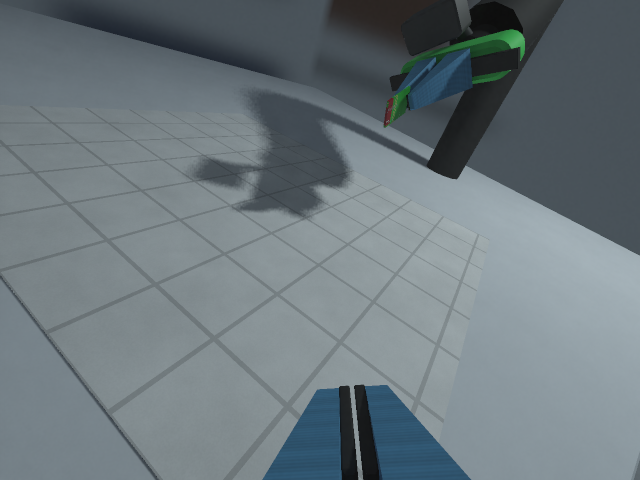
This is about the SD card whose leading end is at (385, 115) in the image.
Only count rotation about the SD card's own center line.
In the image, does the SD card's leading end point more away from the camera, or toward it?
toward
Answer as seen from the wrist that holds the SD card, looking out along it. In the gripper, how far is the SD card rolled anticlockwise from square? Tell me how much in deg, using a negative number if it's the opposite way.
26
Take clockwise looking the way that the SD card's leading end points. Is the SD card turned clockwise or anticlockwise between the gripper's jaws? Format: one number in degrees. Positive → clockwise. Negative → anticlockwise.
-26
